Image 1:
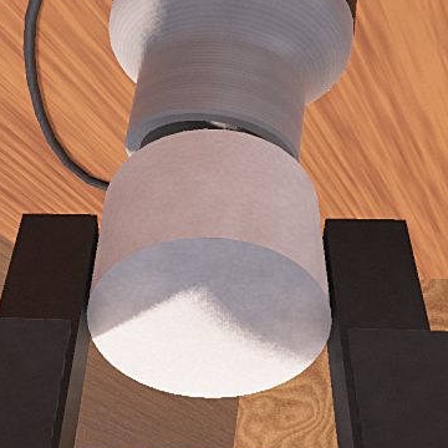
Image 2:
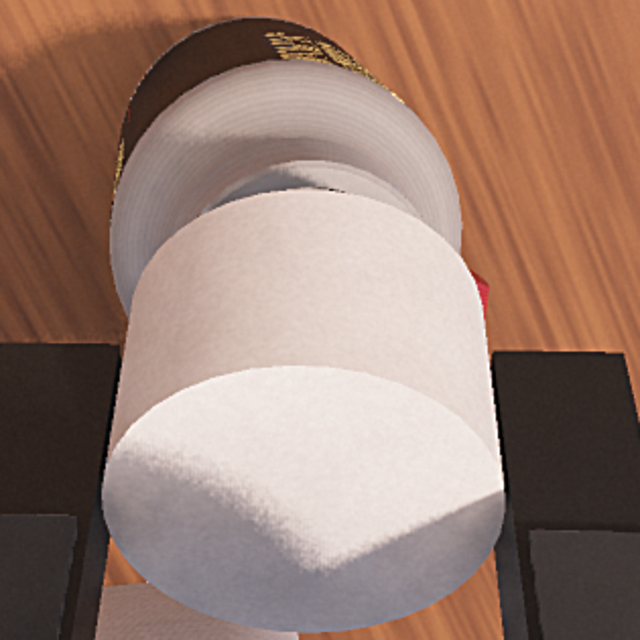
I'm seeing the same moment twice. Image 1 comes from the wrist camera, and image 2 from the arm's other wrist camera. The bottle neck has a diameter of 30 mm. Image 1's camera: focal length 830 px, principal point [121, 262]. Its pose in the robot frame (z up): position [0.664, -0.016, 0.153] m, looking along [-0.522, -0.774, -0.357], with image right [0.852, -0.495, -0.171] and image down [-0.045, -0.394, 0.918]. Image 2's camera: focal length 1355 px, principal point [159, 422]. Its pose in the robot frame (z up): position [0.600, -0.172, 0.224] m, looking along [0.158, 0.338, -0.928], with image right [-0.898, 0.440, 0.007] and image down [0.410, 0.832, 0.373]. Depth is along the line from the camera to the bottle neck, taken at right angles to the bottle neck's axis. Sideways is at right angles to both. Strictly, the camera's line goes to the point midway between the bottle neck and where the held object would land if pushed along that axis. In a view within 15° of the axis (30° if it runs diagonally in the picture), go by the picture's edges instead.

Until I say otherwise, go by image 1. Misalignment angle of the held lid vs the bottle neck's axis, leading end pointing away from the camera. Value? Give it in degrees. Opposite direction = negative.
23
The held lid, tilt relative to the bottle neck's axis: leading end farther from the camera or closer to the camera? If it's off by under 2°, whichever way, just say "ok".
Farther
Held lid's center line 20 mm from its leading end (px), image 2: [300, 477]
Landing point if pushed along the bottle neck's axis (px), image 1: [217, 159]
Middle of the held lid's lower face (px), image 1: [209, 215]
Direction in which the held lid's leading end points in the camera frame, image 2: [0.09, -0.71, 0.70]
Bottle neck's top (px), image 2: [306, 299]
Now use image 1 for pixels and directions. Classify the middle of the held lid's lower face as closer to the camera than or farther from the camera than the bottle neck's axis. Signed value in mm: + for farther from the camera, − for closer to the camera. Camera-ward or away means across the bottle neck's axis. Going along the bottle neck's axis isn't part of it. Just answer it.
-0.4
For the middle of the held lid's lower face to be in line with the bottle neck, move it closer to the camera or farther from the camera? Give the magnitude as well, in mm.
Farther, 0.4 mm
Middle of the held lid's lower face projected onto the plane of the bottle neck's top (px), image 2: [293, 302]
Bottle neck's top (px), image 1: [210, 159]
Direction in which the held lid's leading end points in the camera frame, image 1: [0.09, -0.71, 0.70]
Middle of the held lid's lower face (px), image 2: [304, 332]
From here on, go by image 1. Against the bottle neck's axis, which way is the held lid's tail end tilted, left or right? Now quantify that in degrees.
Right, 5°
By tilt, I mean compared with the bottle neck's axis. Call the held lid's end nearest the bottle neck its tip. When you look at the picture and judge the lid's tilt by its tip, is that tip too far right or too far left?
The tip is too far left.
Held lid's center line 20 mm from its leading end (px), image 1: [207, 303]
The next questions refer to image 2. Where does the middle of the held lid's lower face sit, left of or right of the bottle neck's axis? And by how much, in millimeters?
Left, 1.4 mm
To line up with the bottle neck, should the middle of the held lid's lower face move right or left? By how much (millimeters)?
Right, 1.4 mm
